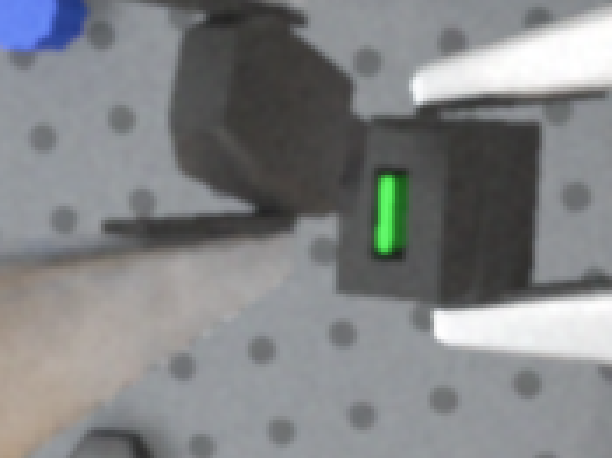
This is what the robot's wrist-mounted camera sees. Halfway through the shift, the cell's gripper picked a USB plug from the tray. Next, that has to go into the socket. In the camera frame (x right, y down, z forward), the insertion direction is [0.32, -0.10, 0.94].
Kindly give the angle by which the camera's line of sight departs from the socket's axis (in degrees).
22°
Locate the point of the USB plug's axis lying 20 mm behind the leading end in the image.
(278, 125)
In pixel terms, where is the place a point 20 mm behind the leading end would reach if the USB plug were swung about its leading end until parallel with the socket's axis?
(274, 173)
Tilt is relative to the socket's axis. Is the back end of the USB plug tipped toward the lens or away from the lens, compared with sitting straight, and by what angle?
Toward the lens, 2°
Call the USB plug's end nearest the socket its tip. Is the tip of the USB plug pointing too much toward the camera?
No
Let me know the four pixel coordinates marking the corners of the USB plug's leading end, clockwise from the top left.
(337, 120), (370, 122), (356, 217), (323, 214)
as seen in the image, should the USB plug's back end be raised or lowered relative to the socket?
it should be lowered.
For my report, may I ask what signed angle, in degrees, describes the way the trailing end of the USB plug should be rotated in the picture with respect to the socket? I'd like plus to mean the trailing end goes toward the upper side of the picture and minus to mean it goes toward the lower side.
-15°
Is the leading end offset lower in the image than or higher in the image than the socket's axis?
Higher
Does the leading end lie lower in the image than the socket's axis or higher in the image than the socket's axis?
Higher
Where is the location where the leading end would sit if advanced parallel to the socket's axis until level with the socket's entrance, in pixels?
(387, 165)
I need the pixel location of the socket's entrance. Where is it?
(389, 214)
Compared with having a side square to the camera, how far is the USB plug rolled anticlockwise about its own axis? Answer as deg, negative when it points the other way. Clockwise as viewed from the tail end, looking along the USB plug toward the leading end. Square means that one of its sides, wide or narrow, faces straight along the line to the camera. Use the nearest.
+25
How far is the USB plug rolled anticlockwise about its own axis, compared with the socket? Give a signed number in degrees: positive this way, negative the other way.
0
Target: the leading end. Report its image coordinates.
(346, 168)
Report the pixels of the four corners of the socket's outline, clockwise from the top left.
(373, 165), (410, 168), (405, 263), (369, 260)
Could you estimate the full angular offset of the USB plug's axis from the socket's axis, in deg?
15°
